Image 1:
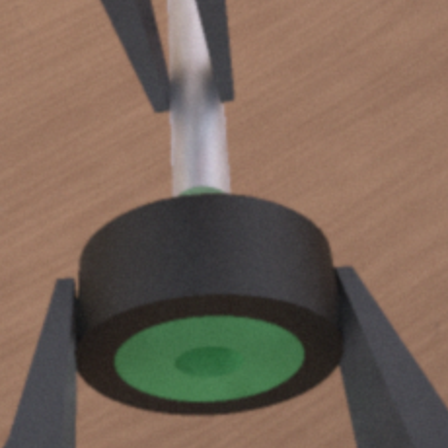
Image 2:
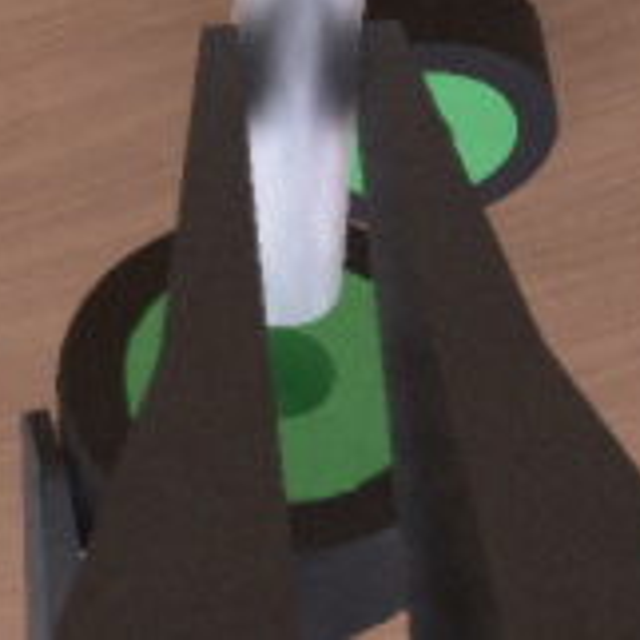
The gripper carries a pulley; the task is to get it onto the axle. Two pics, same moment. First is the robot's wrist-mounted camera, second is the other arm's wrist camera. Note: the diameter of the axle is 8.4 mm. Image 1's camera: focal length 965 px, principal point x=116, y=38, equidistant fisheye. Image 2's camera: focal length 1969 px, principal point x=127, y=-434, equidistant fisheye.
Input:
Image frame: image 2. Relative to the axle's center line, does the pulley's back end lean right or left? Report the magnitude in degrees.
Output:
1° left
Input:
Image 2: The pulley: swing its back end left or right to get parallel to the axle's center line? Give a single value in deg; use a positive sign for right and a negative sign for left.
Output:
1
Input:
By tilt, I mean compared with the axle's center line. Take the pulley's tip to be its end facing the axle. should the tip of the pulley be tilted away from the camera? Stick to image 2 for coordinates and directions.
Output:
yes
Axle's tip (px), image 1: x=202, y=205
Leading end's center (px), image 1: x=205, y=264
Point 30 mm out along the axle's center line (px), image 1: x=210, y=388
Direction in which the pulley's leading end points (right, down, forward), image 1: [0.02, -0.69, 0.72]
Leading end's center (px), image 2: x=278, y=372
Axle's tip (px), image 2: x=283, y=283
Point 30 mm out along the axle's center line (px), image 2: x=268, y=515
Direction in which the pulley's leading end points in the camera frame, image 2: [0.00, -0.85, -0.53]
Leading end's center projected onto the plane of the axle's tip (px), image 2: x=283, y=283
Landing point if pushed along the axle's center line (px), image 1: x=202, y=205
